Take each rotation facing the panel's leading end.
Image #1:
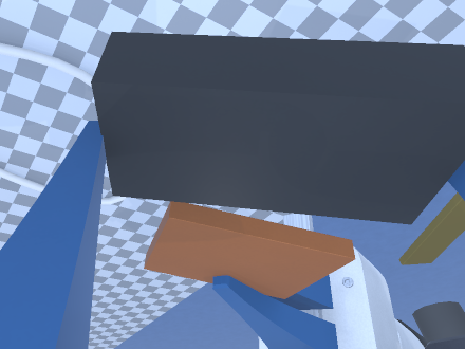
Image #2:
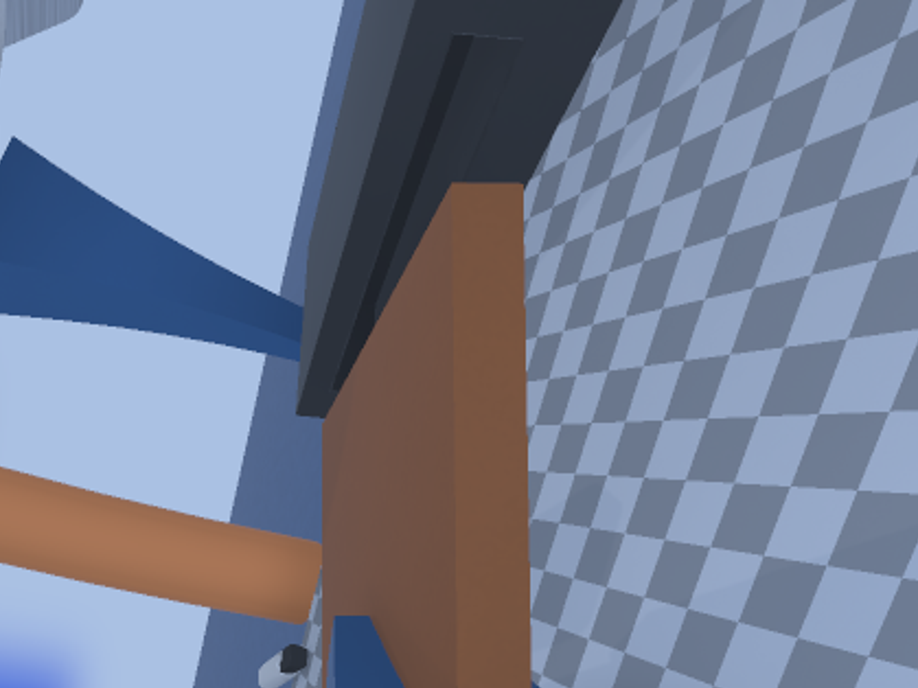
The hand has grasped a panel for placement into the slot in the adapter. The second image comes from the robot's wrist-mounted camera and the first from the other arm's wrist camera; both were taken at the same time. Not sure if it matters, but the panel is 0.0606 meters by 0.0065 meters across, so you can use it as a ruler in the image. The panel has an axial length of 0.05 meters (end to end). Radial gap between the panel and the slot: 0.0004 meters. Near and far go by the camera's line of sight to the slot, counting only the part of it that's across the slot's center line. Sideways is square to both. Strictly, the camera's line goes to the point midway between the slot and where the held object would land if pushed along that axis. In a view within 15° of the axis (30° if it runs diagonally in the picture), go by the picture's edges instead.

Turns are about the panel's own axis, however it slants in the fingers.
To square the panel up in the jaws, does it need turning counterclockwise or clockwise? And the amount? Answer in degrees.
Counterclockwise, 1°
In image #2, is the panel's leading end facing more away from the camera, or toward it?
Away
